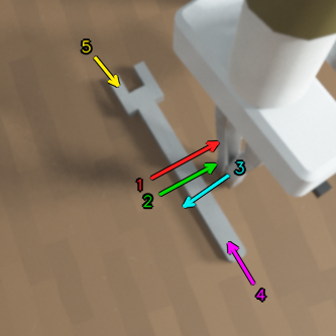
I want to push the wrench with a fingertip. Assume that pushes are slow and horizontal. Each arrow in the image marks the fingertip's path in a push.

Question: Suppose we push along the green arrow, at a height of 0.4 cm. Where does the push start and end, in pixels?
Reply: From (160, 194) to (214, 164)

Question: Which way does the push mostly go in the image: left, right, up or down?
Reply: right

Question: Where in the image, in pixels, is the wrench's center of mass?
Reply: (175, 154)

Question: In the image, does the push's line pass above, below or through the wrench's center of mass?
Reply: Below it

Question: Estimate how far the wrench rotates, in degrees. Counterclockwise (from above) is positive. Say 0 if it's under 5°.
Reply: 25
